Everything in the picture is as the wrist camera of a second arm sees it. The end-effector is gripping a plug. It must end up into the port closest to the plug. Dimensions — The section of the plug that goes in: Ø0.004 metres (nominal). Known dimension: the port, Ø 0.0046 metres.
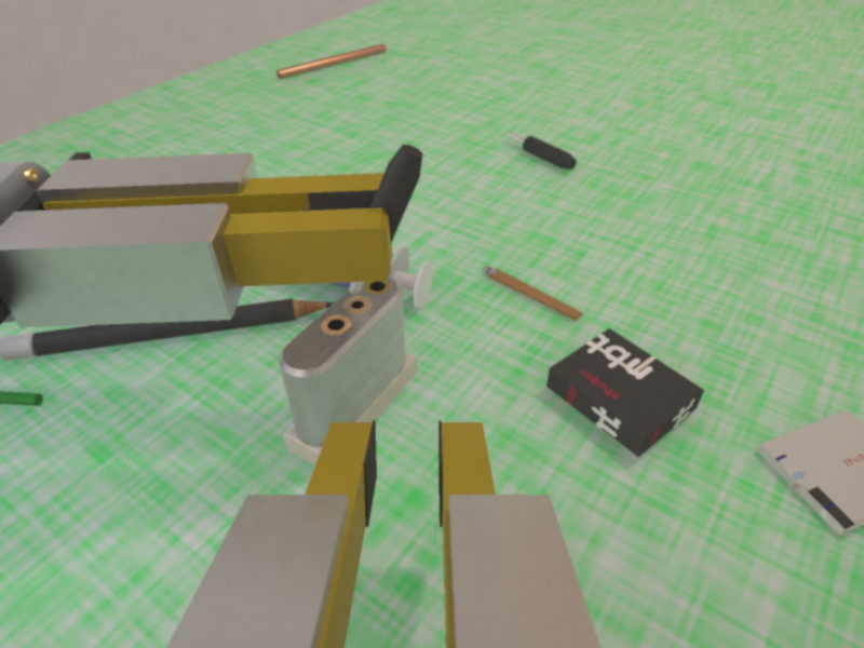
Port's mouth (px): [357, 304]
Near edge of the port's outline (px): [358, 309]
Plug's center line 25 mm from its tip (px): [377, 235]
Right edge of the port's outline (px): [363, 304]
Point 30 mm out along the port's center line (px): [349, 234]
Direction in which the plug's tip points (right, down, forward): [-0.38, 0.73, 0.57]
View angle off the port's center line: 50°
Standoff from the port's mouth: 4.6 mm
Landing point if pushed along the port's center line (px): [355, 302]
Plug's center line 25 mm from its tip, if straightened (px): [346, 232]

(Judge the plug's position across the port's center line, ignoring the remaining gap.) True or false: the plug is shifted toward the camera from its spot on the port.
False

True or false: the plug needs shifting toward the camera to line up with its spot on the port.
True

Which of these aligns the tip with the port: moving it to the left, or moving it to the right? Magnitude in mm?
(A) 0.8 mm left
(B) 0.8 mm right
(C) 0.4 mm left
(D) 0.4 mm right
B

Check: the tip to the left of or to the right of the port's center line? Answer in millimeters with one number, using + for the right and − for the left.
-0.8

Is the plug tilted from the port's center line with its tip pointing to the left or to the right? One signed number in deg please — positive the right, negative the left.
-23

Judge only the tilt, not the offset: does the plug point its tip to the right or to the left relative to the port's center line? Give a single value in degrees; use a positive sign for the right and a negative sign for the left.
-23
